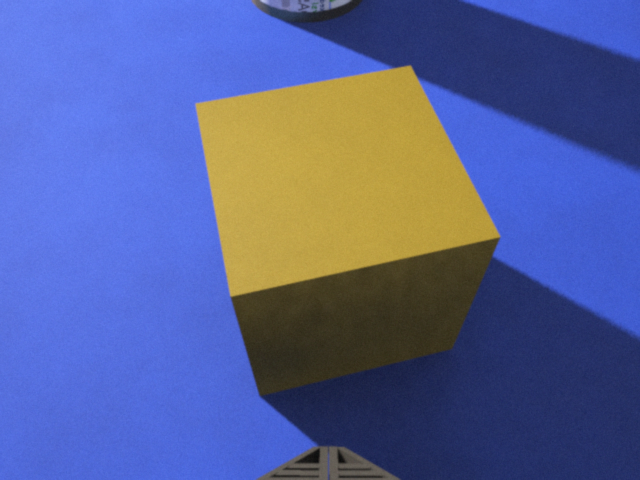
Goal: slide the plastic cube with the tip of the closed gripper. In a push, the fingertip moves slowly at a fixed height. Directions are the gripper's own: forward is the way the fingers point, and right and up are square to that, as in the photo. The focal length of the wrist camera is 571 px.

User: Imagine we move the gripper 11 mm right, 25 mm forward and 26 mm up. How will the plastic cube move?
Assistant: It slides, and turns counterclockwise by about 10° (seen from above).
